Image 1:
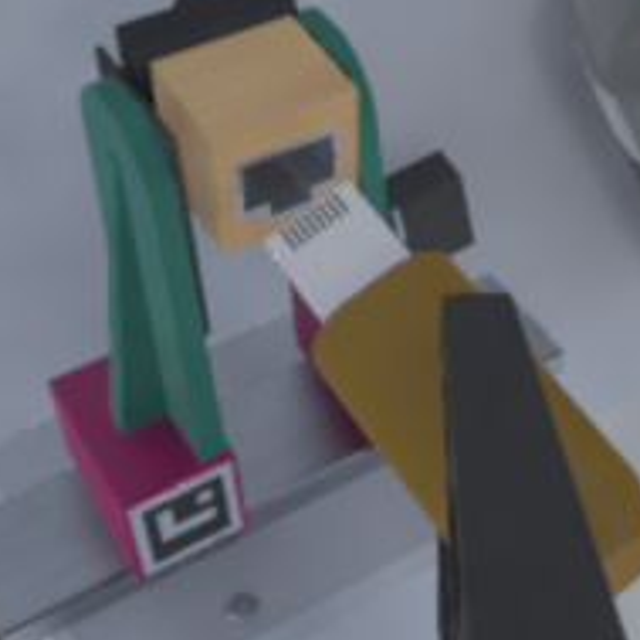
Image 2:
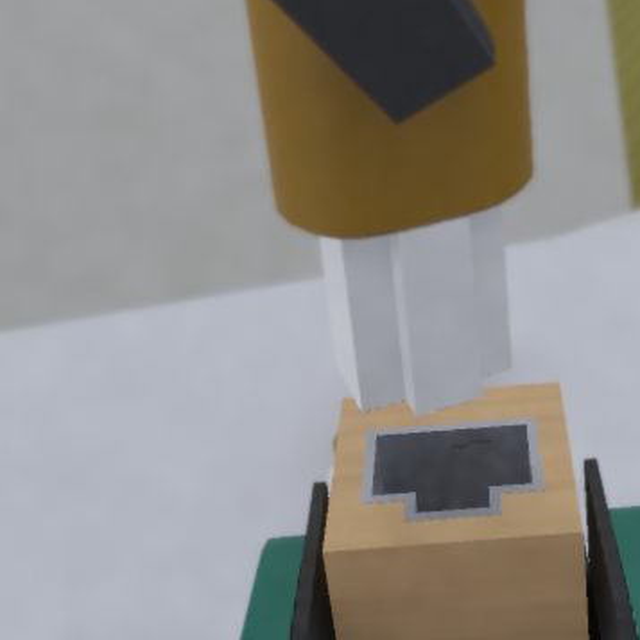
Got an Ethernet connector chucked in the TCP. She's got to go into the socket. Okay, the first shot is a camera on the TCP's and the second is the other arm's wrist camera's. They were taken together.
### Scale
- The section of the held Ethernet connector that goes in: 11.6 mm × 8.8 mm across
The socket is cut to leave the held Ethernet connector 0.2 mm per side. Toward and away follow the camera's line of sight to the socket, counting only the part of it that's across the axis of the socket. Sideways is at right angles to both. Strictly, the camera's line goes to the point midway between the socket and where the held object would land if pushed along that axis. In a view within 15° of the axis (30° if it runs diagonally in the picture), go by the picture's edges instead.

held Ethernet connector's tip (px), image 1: [314, 224]
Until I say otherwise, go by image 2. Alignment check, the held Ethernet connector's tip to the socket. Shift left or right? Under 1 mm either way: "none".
right
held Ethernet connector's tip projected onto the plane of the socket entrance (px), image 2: [433, 462]
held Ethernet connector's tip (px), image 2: [423, 368]
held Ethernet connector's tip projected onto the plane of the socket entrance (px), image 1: [278, 179]
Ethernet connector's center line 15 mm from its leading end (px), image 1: [383, 311]
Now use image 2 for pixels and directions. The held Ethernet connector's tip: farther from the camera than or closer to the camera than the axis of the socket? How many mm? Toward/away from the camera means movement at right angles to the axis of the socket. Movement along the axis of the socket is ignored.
0.2 mm closer
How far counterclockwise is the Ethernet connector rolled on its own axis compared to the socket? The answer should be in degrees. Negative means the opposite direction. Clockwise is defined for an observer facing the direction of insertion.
20.6
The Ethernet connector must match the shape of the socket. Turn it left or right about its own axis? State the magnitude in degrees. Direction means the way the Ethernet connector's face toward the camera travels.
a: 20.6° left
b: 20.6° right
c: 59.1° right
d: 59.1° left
a
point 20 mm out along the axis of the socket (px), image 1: [376, 282]
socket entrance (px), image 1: [289, 173]
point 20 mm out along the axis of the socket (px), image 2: [429, 232]
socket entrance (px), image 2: [451, 459]
